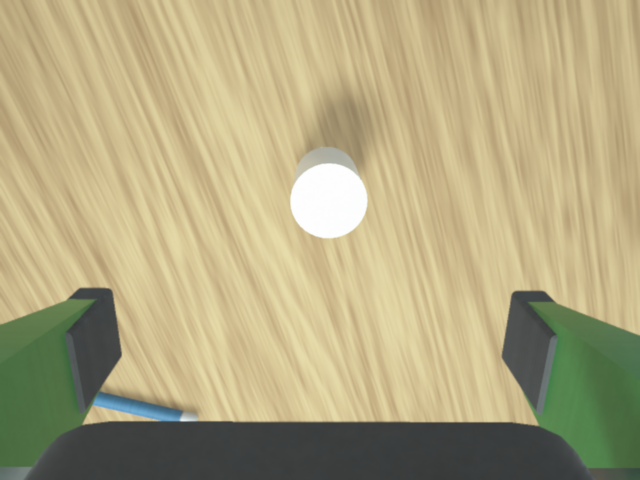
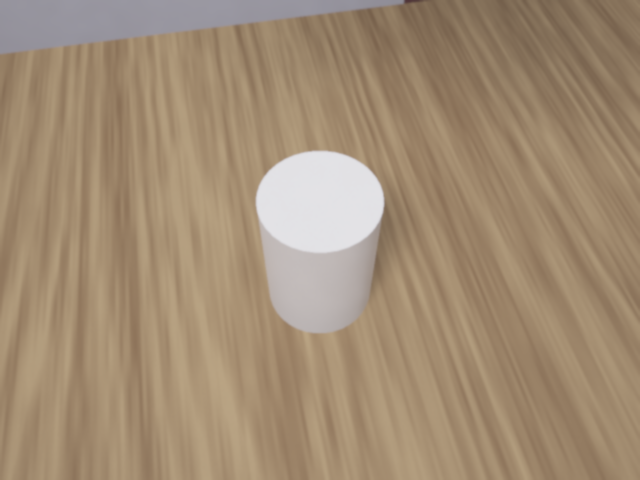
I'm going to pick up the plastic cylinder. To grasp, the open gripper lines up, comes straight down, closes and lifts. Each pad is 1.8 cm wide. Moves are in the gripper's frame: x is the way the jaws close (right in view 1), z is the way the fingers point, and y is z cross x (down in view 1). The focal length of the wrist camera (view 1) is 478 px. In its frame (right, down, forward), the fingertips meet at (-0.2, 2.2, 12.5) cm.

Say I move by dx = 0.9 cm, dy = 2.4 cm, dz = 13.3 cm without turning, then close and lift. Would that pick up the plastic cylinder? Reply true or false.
false
